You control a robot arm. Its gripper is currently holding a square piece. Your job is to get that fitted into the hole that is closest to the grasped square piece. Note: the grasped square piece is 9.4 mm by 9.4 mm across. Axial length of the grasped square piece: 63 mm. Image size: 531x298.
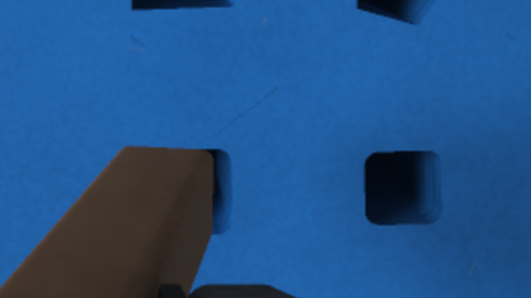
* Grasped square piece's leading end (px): (164, 194)
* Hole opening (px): (188, 192)
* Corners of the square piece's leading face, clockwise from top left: (117, 145), (213, 150), (211, 244), (116, 237)
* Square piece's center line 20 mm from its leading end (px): (133, 246)
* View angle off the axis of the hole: 14°

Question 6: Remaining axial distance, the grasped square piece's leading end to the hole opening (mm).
Unclear when looking along the axis: about 28 to 45 mm. A side view would settle it.
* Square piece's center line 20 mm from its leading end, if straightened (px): (173, 250)
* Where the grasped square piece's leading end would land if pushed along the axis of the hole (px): (155, 134)
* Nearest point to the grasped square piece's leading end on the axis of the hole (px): (205, 265)

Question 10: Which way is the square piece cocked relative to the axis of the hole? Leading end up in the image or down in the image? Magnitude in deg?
0°

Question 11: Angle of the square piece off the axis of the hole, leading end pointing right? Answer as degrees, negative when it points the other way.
9

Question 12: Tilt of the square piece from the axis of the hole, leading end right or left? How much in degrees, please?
9° right

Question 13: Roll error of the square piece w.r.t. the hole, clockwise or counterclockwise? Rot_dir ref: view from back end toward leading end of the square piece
Clockwise

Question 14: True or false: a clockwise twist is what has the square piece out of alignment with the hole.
True

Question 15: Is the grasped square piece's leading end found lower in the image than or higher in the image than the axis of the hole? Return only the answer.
Higher

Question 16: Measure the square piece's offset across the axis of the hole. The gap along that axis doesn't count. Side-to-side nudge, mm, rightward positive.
4 mm
